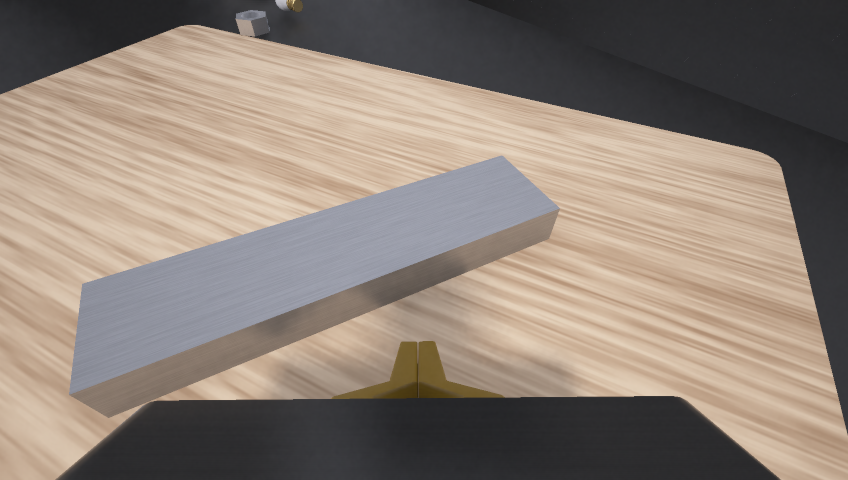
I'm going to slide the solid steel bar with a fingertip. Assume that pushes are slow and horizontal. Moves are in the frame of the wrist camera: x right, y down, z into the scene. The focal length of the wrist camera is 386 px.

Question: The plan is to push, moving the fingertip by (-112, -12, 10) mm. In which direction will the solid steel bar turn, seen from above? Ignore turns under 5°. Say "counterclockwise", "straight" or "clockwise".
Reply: clockwise

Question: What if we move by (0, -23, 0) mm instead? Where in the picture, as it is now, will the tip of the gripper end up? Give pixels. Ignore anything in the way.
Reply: (418, 299)

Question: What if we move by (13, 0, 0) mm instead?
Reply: (459, 371)

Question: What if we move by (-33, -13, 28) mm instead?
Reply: (336, 315)

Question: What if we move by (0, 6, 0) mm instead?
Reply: (418, 390)
